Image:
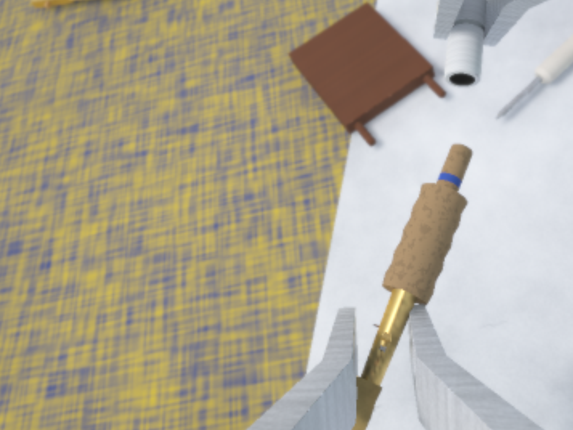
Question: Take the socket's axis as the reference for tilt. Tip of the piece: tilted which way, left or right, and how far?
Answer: 15° to the right
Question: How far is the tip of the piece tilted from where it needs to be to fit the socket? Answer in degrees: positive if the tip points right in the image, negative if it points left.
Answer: +15°
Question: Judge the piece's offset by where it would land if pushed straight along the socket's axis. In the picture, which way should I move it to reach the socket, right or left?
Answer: left
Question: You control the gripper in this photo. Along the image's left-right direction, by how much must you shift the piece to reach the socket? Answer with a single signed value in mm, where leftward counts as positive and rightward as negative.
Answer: +1.8 mm
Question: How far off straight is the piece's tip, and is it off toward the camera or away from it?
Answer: 3°, away from the camera
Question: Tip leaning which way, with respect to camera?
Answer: Away from the camera.
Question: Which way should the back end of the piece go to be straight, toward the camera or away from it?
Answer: Away from the camera, by 3°.
